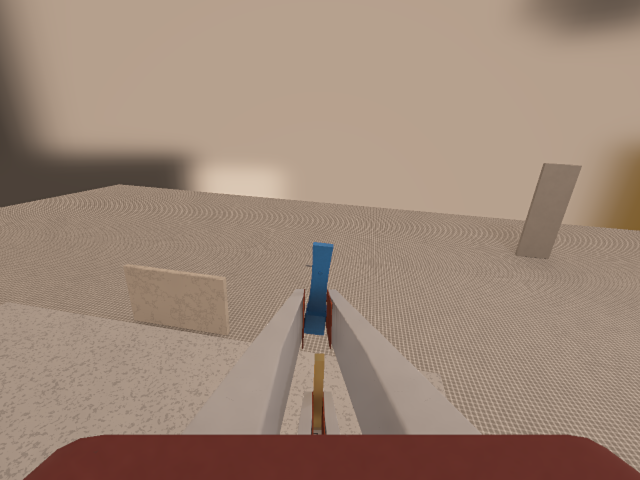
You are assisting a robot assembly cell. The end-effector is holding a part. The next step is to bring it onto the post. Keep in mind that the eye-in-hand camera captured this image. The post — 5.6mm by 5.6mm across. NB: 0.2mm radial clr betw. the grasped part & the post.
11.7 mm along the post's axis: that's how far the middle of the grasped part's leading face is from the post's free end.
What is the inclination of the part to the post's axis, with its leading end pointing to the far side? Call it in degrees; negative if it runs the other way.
0
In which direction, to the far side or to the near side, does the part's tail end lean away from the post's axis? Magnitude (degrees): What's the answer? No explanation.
0 degrees
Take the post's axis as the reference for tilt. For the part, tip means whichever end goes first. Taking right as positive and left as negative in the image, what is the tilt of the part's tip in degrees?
-3°
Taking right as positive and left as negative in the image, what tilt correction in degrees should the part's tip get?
3°
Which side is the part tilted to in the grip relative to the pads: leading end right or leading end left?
left
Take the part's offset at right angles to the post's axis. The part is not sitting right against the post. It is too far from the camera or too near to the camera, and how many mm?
Too far from the camera, by 10.5 mm.
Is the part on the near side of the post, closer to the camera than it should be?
No
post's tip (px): [319, 357]
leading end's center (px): [314, 328]
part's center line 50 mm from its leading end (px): [322, 250]
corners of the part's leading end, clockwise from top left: [305, 321], [324, 323], [324, 336], [303, 333]
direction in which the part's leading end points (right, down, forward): [-0.09, 0.93, 0.35]
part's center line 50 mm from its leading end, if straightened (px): [317, 250]
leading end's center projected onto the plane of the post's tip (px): [313, 344]
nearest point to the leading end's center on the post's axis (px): [320, 340]
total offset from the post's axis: 11.1 mm
